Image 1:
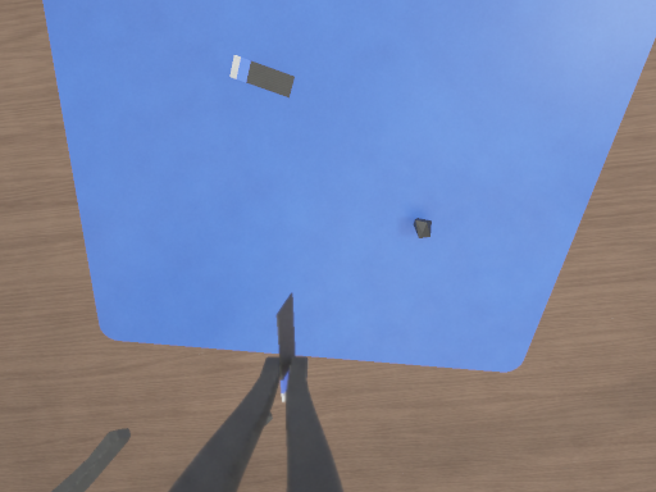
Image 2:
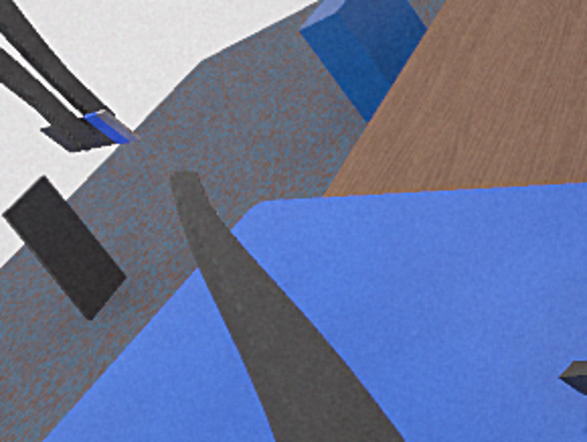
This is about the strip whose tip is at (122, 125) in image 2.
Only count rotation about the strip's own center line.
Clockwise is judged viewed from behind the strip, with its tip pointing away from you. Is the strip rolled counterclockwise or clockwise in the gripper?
clockwise
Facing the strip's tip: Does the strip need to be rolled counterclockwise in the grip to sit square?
no
